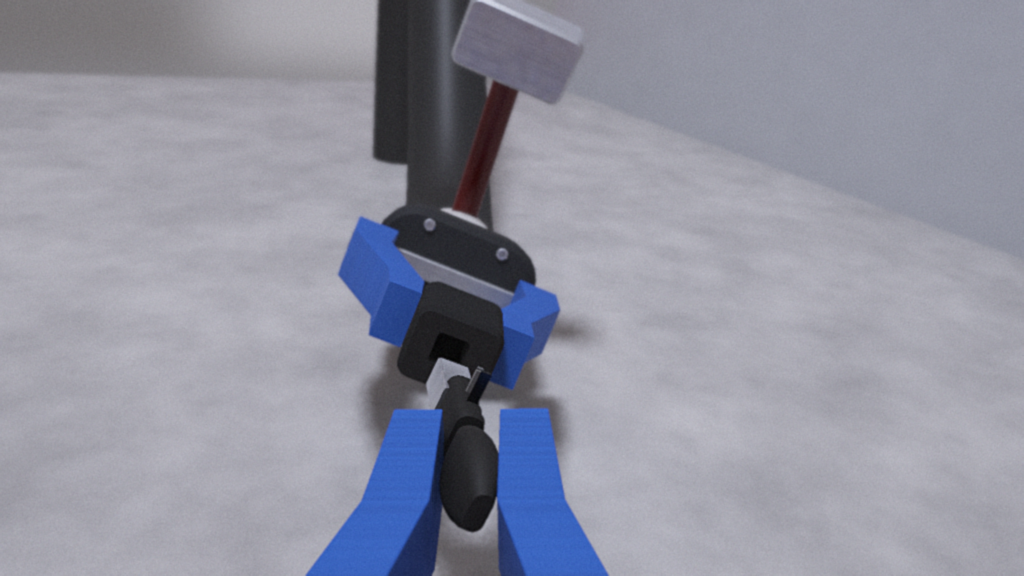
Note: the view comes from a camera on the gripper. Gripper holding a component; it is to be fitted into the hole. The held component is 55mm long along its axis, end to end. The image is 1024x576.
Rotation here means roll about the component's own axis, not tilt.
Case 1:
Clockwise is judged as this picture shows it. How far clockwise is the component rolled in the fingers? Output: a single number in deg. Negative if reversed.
27
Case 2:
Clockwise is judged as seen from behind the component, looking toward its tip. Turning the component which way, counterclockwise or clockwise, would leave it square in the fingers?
counterclockwise
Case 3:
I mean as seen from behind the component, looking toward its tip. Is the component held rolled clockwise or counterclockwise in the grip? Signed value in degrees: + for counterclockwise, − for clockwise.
-27
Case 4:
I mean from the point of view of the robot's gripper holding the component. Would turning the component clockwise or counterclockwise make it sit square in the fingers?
counterclockwise
